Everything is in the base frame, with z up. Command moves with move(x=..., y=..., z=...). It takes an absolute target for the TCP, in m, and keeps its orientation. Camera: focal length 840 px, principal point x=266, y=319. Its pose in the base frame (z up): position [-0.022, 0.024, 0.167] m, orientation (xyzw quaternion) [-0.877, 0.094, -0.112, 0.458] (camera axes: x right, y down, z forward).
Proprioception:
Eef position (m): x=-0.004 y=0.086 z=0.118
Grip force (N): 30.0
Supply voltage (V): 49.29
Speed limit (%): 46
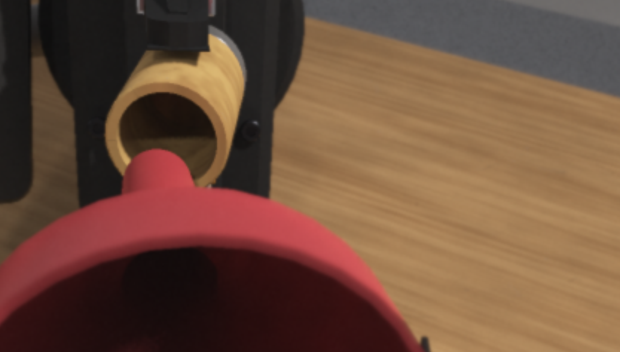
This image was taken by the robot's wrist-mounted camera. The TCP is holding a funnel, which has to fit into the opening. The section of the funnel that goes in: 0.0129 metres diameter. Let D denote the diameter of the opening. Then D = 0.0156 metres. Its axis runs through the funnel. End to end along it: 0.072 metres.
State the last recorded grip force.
30.0 N
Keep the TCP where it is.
move(x=-0.004, y=0.086, z=0.118)
